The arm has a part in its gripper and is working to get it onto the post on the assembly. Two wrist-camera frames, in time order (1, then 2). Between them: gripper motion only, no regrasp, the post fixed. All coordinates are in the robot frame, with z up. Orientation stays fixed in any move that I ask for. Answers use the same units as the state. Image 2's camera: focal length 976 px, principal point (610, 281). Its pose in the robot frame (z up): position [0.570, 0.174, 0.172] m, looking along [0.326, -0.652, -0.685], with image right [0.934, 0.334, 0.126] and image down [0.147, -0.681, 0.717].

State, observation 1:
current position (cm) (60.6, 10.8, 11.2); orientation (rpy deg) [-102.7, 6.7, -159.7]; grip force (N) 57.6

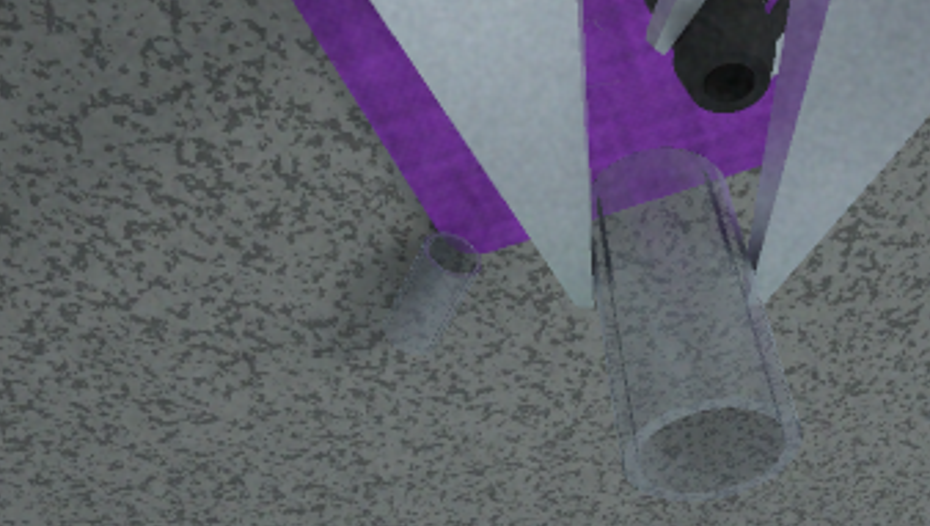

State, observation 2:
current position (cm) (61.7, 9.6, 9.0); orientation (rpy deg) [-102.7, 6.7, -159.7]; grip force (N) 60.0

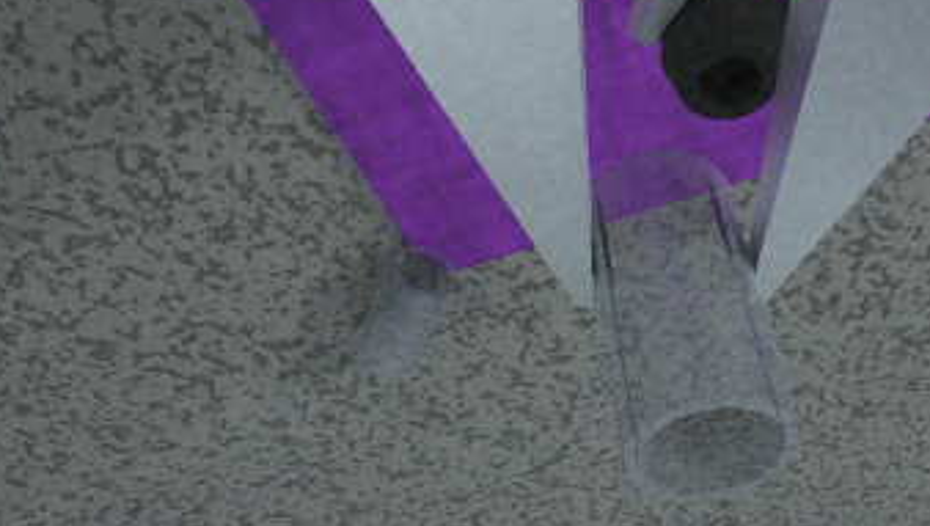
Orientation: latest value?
[-102.7, 6.7, -159.7]
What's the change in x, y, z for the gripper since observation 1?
(1.1, -1.2, -2.2)
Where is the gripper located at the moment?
(61.7, 9.6, 9.0)
